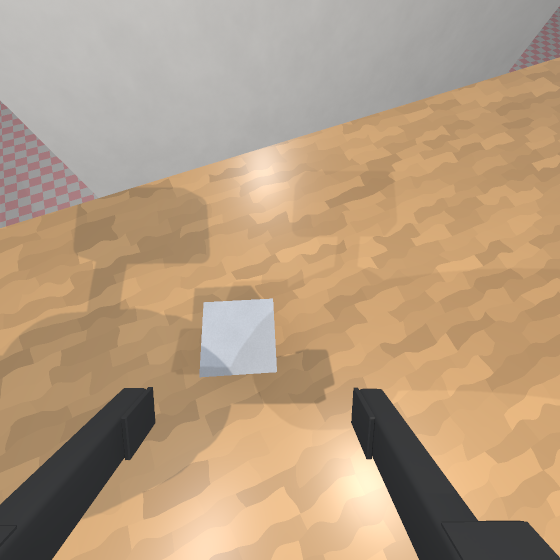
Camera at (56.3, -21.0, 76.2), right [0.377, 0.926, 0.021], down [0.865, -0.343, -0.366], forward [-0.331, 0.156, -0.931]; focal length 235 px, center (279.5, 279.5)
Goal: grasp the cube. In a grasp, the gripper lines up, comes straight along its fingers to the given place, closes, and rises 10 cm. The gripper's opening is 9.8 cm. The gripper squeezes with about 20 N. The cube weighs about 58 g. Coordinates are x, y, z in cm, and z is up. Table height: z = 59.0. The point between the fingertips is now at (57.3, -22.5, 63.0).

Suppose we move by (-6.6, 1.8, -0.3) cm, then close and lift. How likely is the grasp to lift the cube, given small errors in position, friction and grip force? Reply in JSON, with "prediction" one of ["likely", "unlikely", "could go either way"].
{"prediction": "unlikely"}

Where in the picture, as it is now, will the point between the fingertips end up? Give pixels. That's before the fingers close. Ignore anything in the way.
(246, 279)

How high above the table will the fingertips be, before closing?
3.7 cm

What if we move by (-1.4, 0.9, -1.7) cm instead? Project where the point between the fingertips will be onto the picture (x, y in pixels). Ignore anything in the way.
(263, 369)

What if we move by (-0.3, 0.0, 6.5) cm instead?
(228, 428)

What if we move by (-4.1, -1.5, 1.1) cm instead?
(195, 335)

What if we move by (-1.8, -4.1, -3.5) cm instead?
(187, 395)

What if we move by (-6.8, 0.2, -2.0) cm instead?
(225, 295)

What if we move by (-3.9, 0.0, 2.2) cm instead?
(222, 324)
